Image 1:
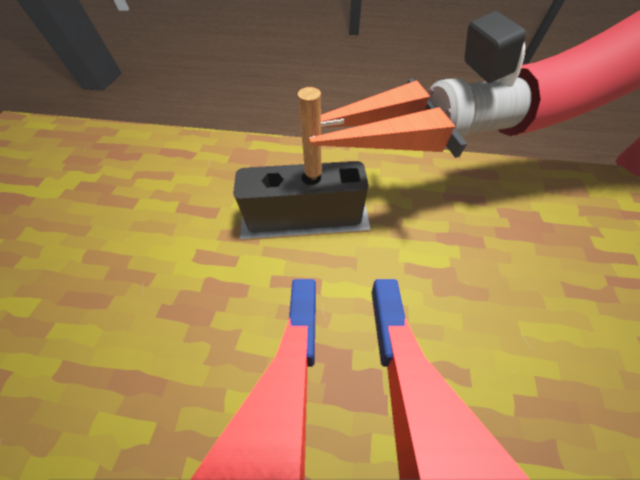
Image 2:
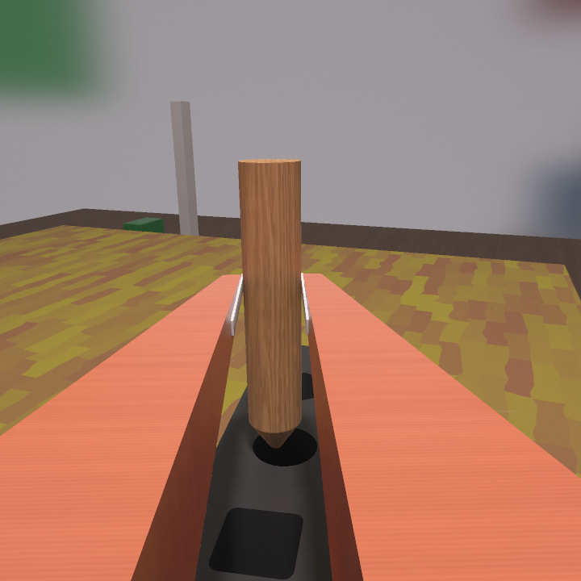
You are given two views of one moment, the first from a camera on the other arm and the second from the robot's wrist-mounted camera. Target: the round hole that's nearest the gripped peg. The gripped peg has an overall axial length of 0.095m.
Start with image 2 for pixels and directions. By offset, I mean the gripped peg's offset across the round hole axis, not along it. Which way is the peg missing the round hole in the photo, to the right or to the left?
It's missing it to the left.
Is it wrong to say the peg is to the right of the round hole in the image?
Yes
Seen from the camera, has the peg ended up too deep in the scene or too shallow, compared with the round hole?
Too shallow
